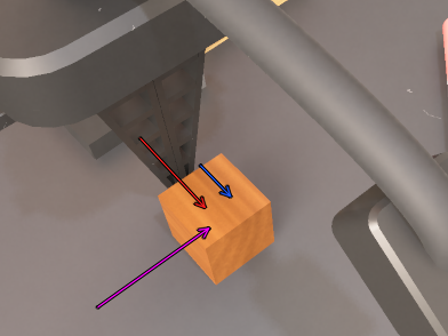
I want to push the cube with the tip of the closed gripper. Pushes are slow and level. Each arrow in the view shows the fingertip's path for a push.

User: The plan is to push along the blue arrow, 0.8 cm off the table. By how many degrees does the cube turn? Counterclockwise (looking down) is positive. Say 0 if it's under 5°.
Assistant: -7
